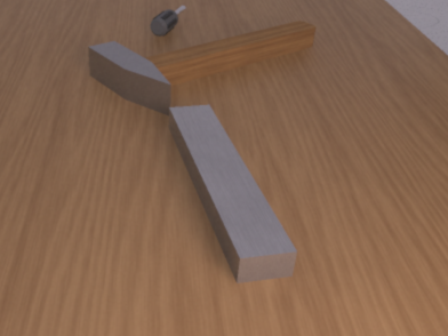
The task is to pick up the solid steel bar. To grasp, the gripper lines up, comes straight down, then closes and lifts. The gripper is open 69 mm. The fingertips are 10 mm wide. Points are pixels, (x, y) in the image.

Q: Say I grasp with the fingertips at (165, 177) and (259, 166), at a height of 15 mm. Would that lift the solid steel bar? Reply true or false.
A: true
